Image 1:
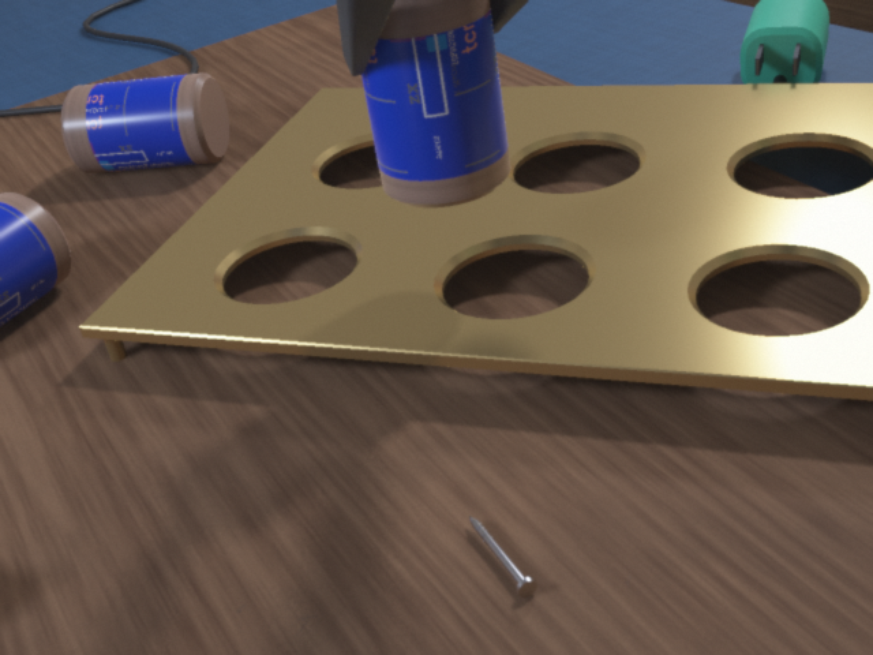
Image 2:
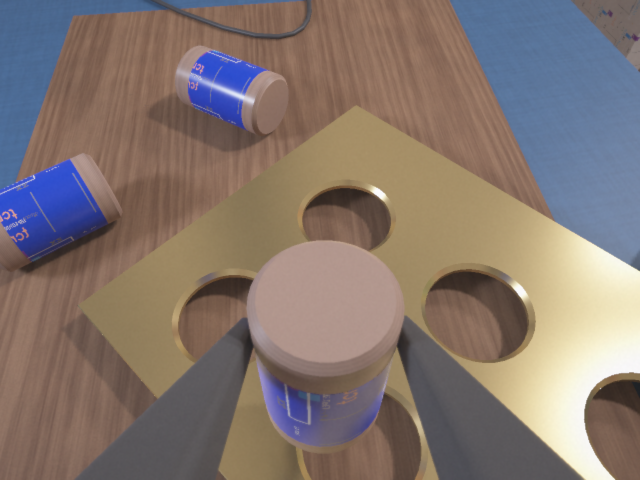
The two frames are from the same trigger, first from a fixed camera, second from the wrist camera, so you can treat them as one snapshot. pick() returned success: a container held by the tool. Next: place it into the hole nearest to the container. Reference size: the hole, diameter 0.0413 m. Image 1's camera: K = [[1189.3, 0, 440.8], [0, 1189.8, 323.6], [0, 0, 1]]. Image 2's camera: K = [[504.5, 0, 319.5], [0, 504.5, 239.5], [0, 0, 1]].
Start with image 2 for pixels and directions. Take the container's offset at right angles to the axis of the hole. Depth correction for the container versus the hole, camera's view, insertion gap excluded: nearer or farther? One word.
nearer
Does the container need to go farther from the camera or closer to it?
Closer to the camera, by 4.2 mm.
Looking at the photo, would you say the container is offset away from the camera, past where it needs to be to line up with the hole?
Yes
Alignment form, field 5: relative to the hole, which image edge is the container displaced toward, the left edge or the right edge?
Left edge
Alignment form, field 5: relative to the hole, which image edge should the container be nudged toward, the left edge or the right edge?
Right edge
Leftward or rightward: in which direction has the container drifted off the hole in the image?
Leftward
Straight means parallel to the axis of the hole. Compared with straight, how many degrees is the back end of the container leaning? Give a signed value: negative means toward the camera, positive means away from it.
+2°
